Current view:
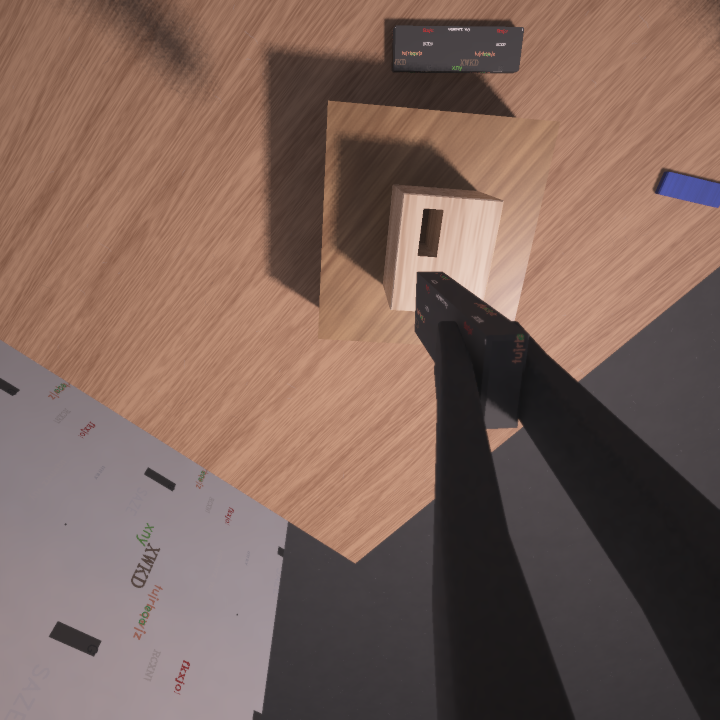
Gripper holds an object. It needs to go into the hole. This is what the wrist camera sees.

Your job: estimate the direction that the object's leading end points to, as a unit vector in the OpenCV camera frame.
[-0.08, -0.35, 0.93]
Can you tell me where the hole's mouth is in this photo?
[430, 233]
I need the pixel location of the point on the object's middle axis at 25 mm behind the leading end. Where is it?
[441, 316]
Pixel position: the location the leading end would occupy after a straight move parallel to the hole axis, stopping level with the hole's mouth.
[404, 259]
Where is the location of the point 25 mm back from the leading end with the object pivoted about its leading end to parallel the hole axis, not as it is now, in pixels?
[438, 320]
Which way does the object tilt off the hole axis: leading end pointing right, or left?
left
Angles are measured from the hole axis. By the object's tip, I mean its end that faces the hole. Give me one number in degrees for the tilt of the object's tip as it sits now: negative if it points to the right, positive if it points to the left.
+2.4°
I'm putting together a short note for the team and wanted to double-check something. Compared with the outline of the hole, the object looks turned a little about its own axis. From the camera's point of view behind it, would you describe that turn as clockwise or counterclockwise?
Counterclockwise
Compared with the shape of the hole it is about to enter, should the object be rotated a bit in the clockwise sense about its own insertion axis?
Yes
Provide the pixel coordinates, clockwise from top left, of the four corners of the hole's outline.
[423, 208], [443, 209], [436, 257], [417, 256]
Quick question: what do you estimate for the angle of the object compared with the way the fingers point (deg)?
9.7
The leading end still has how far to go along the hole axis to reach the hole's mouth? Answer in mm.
Can't tell exactly from nearly end-on: about 62 to 92 mm. A look from the side would help.
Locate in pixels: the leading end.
[427, 301]
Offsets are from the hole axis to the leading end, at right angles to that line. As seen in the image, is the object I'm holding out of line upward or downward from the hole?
downward
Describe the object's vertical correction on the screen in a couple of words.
Move it up
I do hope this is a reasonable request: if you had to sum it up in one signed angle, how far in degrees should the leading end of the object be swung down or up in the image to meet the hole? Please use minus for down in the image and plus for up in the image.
+4.4°
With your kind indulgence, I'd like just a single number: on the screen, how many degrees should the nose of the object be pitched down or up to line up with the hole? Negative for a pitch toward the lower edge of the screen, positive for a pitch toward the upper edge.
+4.4°
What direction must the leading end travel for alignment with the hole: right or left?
right
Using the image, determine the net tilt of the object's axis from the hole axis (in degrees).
5.1
